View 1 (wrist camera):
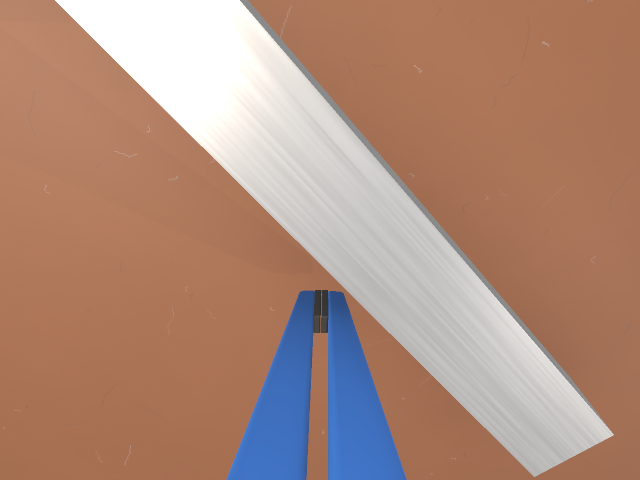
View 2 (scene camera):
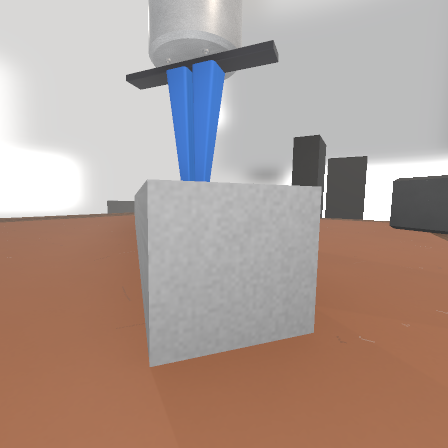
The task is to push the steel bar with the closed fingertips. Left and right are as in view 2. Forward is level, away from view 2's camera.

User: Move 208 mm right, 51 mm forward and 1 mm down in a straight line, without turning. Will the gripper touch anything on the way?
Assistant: Yes.
